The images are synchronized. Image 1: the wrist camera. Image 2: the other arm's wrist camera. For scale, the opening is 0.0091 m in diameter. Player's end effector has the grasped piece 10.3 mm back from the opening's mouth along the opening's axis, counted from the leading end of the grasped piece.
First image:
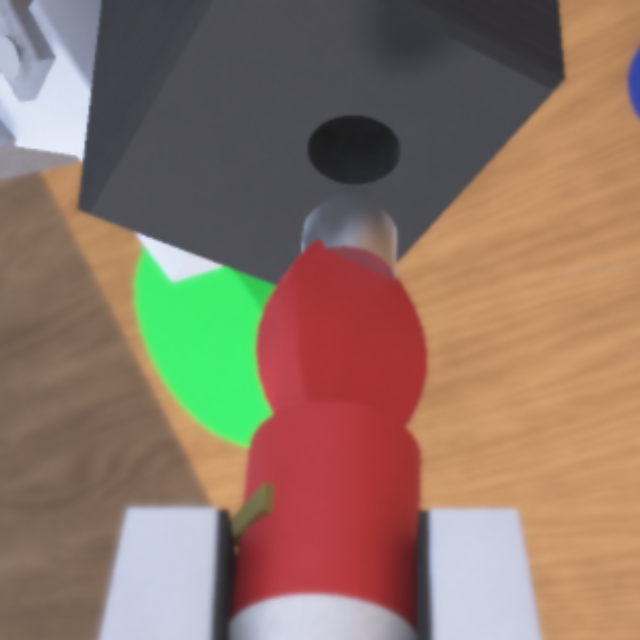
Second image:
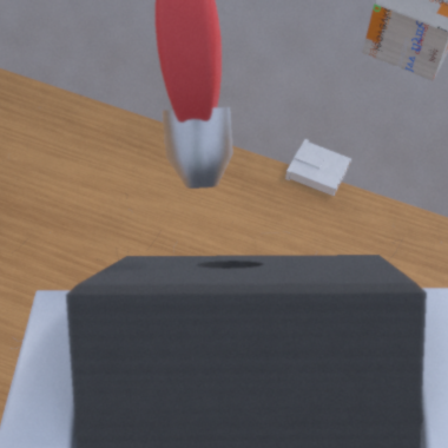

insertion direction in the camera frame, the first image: [-0.02, -0.91, 0.42]
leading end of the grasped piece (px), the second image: (202, 186)

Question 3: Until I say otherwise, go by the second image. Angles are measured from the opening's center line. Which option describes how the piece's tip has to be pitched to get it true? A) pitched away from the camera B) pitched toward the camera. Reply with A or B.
B
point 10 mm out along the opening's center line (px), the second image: (228, 188)
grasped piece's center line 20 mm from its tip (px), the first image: (341, 374)
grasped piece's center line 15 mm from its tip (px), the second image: (192, 62)
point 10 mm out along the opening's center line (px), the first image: (353, 231)
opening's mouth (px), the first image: (354, 151)
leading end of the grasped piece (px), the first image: (352, 204)

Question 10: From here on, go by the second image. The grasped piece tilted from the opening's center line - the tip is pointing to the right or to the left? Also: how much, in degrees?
3 deg right
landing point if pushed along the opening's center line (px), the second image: (204, 266)

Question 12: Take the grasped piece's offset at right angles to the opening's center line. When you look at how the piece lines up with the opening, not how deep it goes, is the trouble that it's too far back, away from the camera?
No
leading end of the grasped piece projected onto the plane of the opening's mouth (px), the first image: (352, 120)
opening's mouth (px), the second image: (230, 264)
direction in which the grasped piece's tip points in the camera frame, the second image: [0.05, 0.95, 0.31]

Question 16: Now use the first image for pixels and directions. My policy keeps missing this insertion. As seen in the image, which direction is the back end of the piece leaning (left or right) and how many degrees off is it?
Left, 3 degrees

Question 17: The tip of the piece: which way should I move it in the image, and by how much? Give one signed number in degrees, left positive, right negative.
3°
